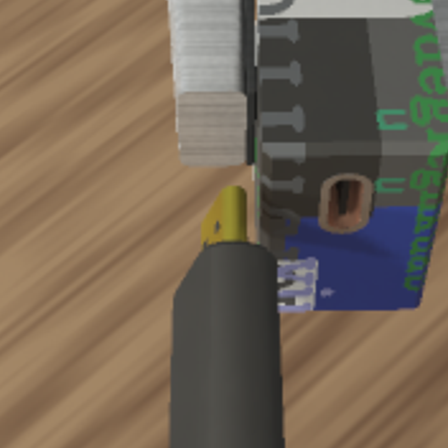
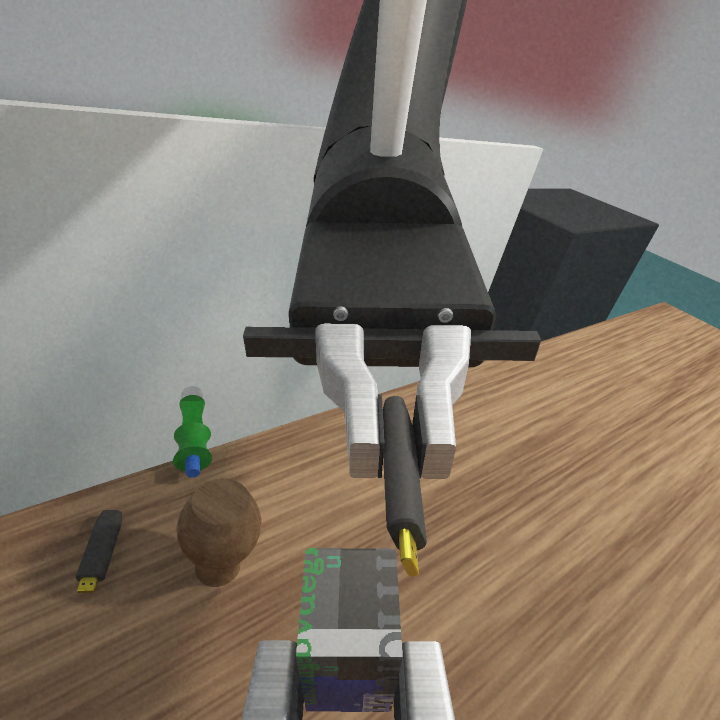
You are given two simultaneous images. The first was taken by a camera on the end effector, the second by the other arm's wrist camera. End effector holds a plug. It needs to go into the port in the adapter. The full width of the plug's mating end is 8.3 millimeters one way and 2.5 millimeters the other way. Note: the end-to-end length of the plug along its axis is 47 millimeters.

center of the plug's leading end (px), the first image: [223, 206]
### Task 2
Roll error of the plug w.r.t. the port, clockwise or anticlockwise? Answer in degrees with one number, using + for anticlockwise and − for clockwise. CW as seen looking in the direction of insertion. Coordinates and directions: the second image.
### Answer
-19
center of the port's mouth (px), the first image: [345, 204]
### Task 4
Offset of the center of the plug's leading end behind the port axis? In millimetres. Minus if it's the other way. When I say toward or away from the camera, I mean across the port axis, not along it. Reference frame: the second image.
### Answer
0.7
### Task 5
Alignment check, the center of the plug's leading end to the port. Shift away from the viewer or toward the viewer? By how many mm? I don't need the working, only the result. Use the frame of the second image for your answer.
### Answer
toward, 0.7 mm
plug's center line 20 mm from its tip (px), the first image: [224, 423]
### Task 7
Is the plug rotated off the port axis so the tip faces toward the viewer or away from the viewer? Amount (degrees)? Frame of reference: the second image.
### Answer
0°
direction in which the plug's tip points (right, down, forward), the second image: [0.00, 0.64, -0.77]
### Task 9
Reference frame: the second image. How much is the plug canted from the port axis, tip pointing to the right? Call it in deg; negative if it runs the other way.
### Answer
0
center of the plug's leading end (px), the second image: [409, 568]
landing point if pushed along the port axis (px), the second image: [410, 568]
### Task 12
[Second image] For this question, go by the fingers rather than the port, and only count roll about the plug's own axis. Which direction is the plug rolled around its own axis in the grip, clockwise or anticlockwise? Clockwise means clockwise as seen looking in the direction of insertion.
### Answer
clockwise
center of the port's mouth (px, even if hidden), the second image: [354, 568]
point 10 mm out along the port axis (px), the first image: [354, 304]
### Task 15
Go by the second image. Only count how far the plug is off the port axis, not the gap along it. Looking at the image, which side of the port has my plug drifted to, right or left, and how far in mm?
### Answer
Right, 11.7 mm
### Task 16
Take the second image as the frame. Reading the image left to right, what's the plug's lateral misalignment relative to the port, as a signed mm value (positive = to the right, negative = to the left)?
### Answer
+11.7 mm
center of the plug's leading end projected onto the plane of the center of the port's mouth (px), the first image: [223, 205]
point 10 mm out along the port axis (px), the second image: [354, 525]
